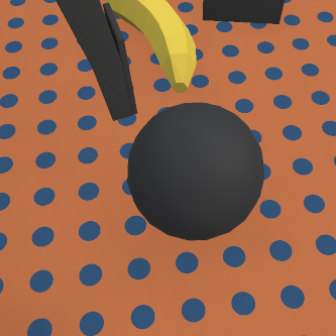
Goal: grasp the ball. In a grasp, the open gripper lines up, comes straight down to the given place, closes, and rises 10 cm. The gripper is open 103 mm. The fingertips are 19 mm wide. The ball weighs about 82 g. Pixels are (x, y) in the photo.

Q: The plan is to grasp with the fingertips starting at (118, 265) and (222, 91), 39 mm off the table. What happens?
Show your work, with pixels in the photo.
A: Way in: clear.
The fingers overlap it by 25 mm from their tips.
Width at the pads: 61 mm
Once gripped, the pads press on it about 10° from head-on.
Weight: about 82 g
Center of mass: (195, 173), 7 mm horizontally from the middle of where it's gripped
The pads can hold that.
Answer: It's held firmly, and lifts cleanly.
